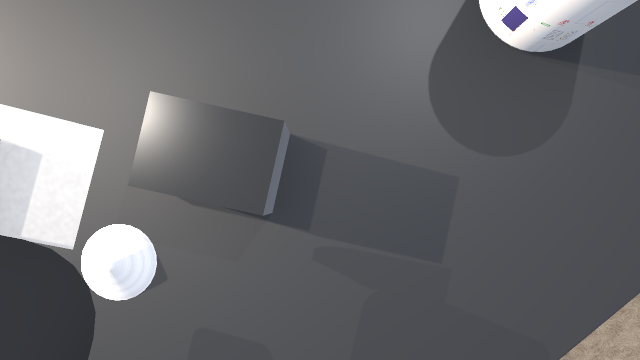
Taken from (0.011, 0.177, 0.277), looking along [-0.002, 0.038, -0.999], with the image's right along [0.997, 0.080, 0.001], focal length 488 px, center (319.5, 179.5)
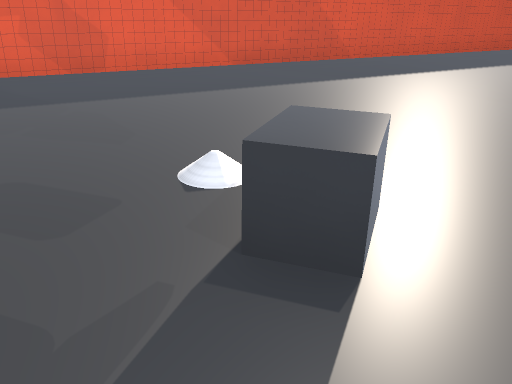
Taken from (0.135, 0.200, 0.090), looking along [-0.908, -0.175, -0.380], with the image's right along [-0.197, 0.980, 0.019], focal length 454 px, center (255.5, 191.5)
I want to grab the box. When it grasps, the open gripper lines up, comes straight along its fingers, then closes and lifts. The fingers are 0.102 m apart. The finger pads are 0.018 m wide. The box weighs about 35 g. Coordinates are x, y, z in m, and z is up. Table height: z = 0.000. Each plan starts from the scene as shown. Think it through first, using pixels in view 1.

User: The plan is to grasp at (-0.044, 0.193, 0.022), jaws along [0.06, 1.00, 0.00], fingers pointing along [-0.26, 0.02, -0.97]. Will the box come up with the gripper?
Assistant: Open fingertips: (203, 254) and (232, 62)
Their height above the table: 0.022 m
Way in: clear.
The fingers overlap it by 0.028 m from their tips.
Width at the pads: 0.048 m
Once gripped, the pads press on it head-on.
Weight: about 35 g
Center of mass: (216, 157)
The pads can hold that.
Answer: Yes.

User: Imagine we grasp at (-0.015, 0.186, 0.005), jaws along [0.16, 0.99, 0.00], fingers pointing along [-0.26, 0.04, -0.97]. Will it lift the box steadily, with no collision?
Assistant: Open fingertips: (253, 267) and (297, 90)
Their height above the table: 0.005 m
Way in: clear.
The fingers overlap it by 0.040 m from their tips.
Width at the pads: 0.046 m
Once gripped, the pads press on it head-on.
Weight: about 35 g
Center of mass: (216, 157)
The pads can hold that.
Answer: Yes.

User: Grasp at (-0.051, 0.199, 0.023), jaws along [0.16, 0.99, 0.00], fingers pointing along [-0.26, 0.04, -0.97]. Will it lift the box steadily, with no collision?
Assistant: Open fingertips: (181, 240) and (229, 51)
Their height above the table: 0.023 m
Way in: clear.
The fingers overlap it by 0.026 m from their tips.
Width at the pads: 0.046 m
Once gripped, the pads press on it head-on.
Weight: about 35 g
Center of mass: (216, 157)
The pads can hold that.
Answer: Yes.
